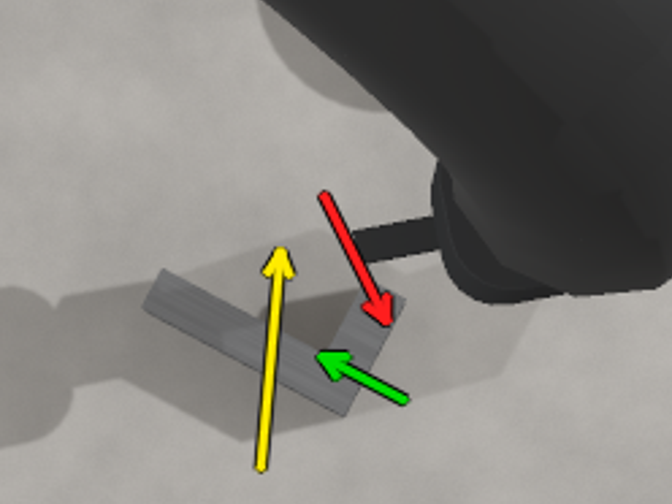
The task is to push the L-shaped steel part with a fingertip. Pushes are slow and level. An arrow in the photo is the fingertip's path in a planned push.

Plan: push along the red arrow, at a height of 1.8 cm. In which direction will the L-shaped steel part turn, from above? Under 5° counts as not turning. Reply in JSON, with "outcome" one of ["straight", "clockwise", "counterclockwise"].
{"outcome": "clockwise"}
